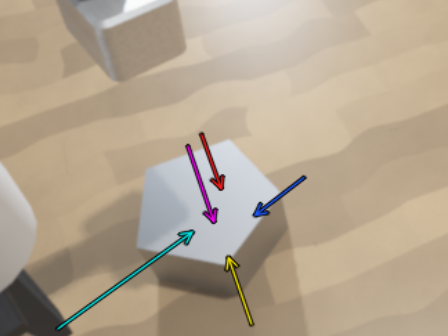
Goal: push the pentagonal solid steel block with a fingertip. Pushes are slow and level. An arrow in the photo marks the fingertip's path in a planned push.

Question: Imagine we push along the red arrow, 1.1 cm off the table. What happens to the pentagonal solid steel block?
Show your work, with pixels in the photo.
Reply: The push goes from (201, 134) to (221, 188).
In the photo, it goes mostly down.
The center of mass is at (211, 218). Projected to the push's height, it's at (214, 224).
The push's line passes right of the center of mass.
Pushing down, right of the center of mass, turns it clockwise.
Answer: It slides, and turns clockwise by about 10° (seen from above).
